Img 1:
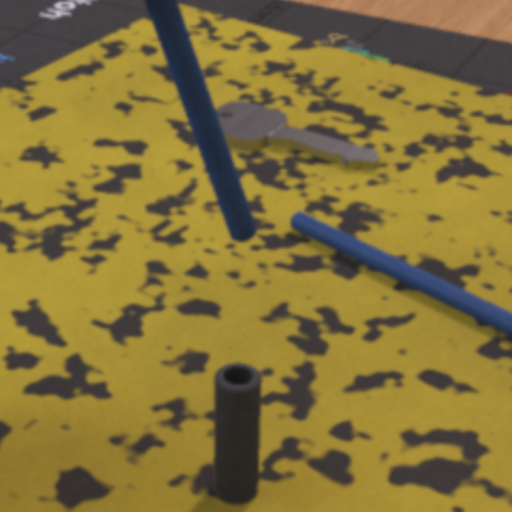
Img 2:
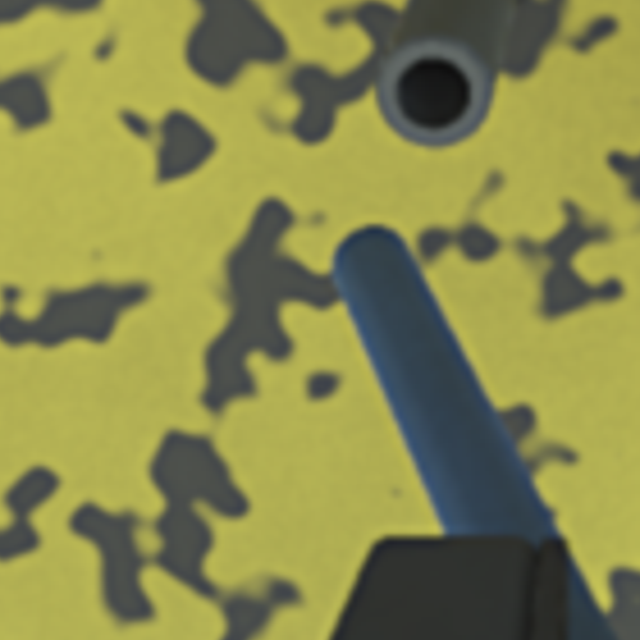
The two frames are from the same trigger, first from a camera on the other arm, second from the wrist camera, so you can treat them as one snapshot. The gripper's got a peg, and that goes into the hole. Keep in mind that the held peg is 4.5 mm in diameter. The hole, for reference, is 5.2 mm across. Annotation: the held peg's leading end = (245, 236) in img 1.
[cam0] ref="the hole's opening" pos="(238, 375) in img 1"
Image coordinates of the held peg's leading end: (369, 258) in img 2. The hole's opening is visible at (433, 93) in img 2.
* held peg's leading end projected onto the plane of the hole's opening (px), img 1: (242, 375)
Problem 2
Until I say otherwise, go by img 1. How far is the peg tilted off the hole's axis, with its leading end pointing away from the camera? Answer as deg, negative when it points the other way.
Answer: 4
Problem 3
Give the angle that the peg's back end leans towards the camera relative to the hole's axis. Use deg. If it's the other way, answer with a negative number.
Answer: 4
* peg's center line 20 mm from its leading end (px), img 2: (443, 413)
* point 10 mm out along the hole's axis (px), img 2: (416, 145)
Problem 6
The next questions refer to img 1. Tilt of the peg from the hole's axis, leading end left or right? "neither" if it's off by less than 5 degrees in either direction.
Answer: right
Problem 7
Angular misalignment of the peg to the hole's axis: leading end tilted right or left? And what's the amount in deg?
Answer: 17 degrees right
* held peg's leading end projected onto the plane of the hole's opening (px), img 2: (423, 93)
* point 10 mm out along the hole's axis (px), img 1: (239, 327)
